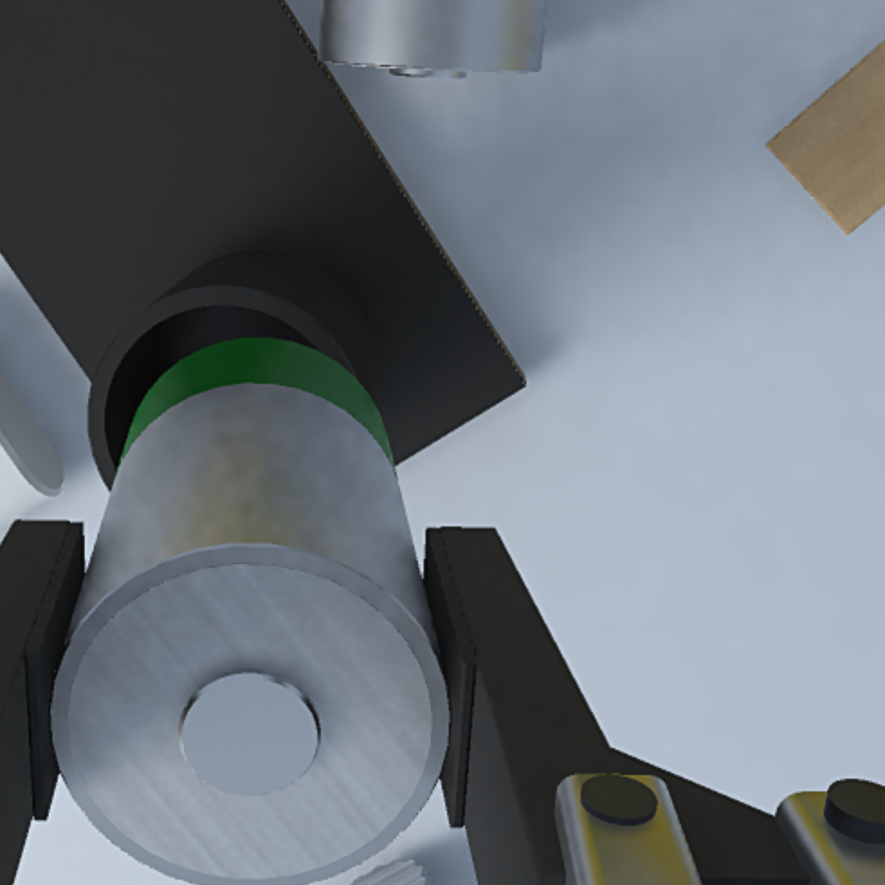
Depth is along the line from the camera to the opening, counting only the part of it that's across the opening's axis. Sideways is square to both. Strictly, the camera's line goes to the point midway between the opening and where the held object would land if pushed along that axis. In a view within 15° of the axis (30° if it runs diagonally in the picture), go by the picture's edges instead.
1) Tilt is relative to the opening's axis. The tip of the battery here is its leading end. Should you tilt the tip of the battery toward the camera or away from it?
away
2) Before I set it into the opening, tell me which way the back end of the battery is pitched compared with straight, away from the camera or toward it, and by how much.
Away from the camera by 2.2°
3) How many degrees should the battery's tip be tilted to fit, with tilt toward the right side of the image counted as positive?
7.5°
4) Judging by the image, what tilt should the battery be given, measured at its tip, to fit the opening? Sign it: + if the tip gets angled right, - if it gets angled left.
7.5°
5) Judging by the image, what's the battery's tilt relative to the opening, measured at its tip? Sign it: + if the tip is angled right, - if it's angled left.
-7.5°
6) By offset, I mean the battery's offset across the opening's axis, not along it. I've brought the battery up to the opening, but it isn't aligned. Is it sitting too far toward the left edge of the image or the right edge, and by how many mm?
The right edge, 6.0 mm
